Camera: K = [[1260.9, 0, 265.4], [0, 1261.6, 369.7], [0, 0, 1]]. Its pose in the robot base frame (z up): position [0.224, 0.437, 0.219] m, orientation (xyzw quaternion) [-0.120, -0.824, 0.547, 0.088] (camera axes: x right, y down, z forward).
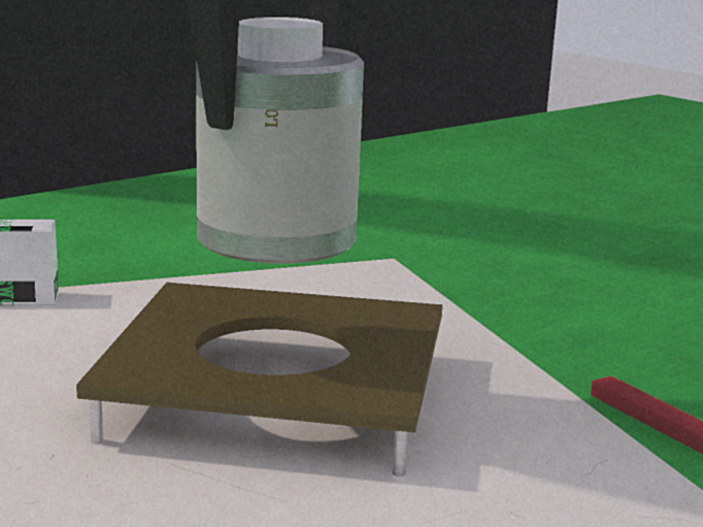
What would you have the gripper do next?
It's lined up and straight, so guide it straight in.
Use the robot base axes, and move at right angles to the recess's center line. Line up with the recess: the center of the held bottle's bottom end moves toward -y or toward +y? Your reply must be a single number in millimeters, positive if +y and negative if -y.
0
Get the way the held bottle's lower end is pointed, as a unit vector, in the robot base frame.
[0.00, 0.00, -1.00]
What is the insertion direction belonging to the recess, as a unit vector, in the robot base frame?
[0.00, 0.00, -1.00]
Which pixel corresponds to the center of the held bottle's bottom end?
x=276, y=240
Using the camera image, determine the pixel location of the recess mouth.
x=273, y=344
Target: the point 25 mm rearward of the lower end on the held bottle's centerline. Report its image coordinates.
x=277, y=179
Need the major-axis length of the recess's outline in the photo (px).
157
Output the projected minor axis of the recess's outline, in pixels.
58
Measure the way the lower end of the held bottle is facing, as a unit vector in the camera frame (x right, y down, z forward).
[-0.02, 0.92, 0.38]
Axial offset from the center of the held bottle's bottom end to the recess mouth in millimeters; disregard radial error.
45 mm
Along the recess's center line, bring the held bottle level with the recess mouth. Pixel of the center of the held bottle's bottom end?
x=274, y=344
